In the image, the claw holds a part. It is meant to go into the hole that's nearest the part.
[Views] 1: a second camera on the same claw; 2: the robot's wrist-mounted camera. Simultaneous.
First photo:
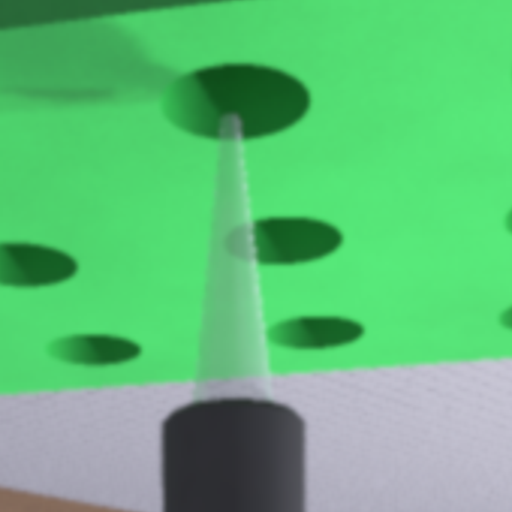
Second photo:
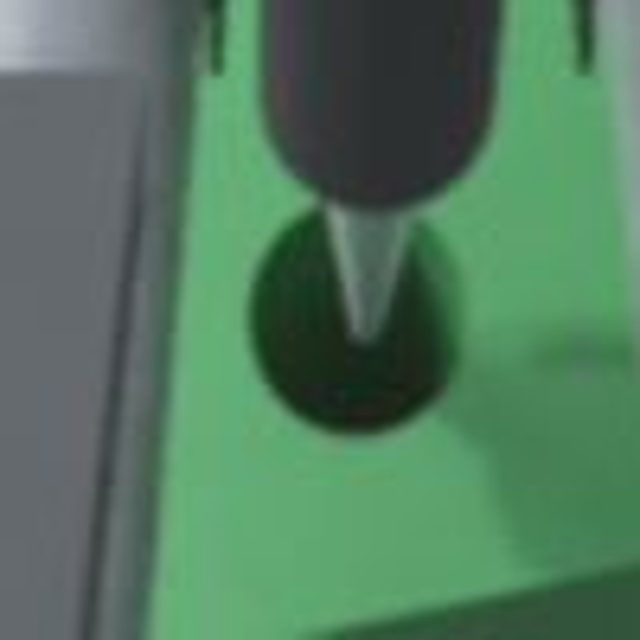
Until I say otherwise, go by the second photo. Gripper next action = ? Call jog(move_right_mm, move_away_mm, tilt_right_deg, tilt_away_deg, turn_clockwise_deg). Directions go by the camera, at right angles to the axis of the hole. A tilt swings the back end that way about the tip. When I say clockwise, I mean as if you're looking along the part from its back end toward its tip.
jog(-0.7, 2.2, 0, 0, 0)
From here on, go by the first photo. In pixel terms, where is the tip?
(229, 118)
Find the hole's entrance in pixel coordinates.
(235, 104)
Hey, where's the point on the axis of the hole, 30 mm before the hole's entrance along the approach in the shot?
(238, 373)
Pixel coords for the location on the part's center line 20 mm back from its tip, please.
(231, 301)
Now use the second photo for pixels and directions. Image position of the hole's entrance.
(358, 312)
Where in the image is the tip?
(366, 327)
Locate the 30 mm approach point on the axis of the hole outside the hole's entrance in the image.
(366, 103)
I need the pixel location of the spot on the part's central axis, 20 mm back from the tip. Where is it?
(372, 190)
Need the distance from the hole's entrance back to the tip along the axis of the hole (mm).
2.6
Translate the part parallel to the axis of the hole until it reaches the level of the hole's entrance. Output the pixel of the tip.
(366, 344)
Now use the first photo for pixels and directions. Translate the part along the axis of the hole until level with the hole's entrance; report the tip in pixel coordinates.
(229, 93)
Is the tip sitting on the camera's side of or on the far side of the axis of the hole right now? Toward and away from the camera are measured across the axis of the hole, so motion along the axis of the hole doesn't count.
camera's side
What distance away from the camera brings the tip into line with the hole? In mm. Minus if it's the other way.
2.3
